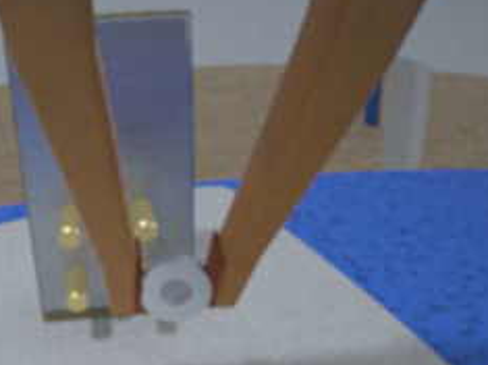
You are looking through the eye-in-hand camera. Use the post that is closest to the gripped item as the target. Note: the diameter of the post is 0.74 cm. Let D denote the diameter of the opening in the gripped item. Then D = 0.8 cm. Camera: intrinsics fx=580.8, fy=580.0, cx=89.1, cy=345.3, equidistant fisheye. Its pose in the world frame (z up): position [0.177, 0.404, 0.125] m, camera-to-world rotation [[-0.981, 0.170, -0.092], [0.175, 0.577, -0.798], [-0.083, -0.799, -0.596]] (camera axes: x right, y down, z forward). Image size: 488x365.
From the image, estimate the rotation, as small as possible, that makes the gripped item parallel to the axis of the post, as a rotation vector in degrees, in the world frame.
[0, 0, 5]

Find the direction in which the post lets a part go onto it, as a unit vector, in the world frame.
[-0.15, -0.99, 0.00]

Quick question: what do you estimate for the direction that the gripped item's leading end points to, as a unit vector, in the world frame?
[-0.24, -0.97, 0.00]

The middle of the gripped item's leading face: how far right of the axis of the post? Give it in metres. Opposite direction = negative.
0.0039

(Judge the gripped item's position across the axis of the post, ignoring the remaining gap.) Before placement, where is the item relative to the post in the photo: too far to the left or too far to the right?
It's too far to the right.

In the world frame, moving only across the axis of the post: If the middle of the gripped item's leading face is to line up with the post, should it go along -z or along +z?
-z

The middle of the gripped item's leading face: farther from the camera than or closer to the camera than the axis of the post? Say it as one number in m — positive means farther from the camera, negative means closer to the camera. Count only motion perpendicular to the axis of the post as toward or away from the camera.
-0.0020

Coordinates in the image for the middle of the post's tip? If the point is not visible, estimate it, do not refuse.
(146, 232)

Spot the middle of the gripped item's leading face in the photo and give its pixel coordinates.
(175, 284)

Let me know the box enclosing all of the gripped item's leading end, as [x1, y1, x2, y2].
[140, 253, 209, 312]

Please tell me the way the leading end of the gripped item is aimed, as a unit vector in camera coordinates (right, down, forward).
[0.07, -0.60, 0.80]

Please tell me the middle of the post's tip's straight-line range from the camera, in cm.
18.2 cm

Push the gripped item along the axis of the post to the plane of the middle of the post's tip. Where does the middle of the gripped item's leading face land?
(157, 224)
